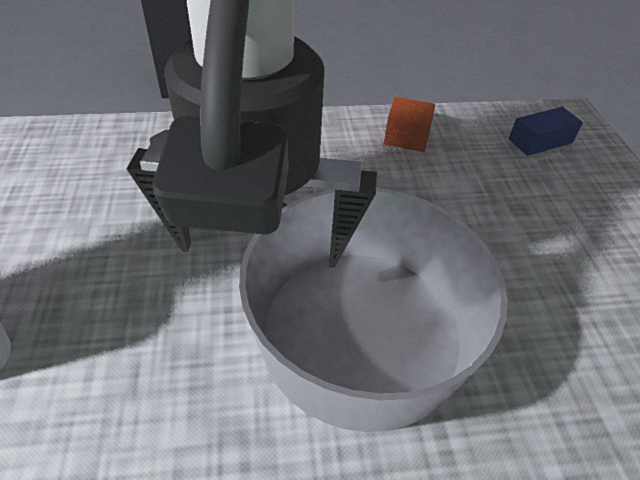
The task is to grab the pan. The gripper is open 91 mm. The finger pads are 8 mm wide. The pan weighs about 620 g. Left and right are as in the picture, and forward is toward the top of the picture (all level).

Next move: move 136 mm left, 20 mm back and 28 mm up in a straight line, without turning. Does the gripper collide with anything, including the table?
Yes.
